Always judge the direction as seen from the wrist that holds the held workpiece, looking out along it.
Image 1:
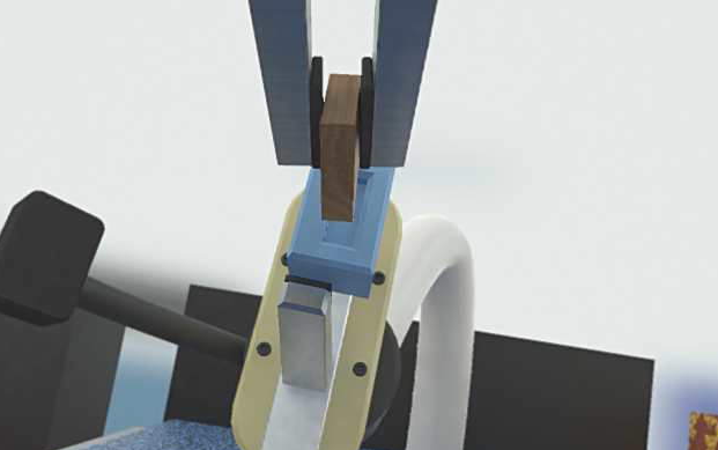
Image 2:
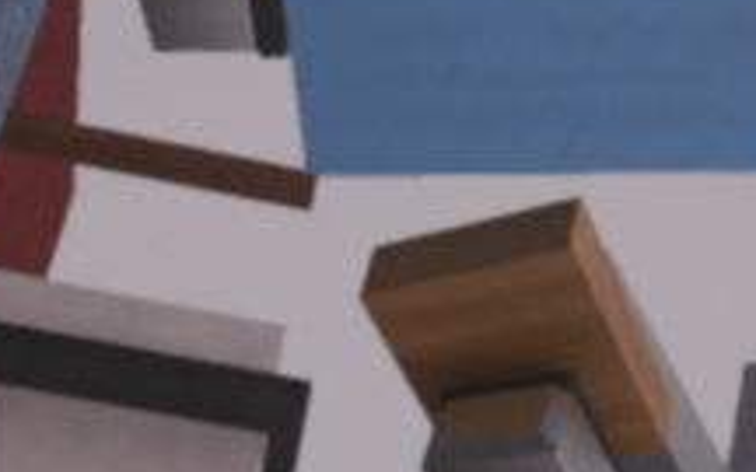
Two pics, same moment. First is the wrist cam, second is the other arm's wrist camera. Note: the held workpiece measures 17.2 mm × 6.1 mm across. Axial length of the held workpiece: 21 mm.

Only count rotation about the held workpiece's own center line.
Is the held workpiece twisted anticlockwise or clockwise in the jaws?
Clockwise

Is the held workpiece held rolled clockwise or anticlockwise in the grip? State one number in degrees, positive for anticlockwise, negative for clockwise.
-4
